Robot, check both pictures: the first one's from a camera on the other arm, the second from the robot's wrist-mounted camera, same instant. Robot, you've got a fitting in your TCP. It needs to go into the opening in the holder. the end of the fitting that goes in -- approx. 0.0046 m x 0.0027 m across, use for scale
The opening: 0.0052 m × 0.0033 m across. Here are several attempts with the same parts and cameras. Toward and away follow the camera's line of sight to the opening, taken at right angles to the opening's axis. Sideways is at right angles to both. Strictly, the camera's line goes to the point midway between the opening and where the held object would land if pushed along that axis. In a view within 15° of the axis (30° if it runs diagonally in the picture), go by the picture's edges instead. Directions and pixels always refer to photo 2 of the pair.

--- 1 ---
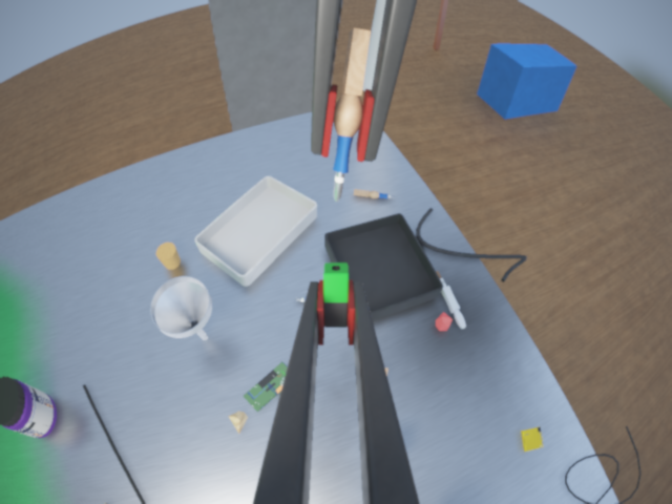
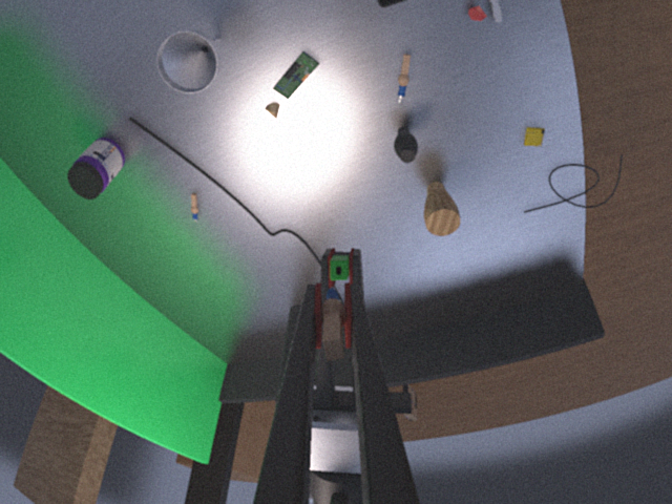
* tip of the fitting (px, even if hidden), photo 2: [332, 290]

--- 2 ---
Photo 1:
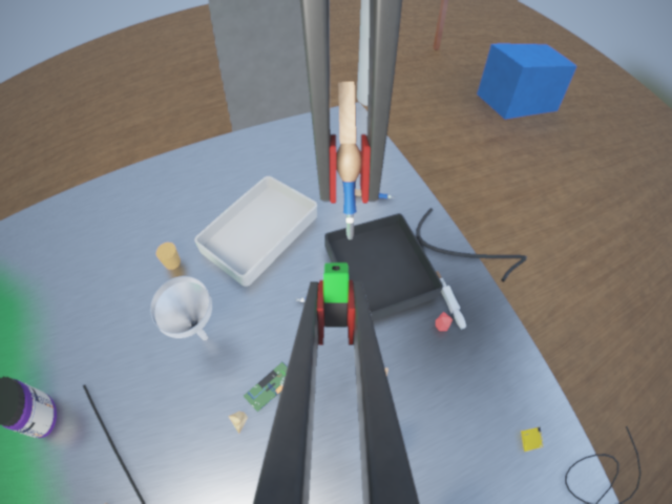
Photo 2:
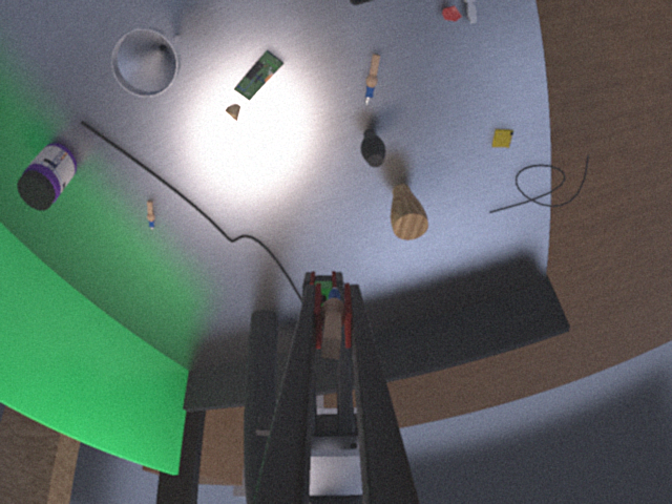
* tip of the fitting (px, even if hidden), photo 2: [334, 290]
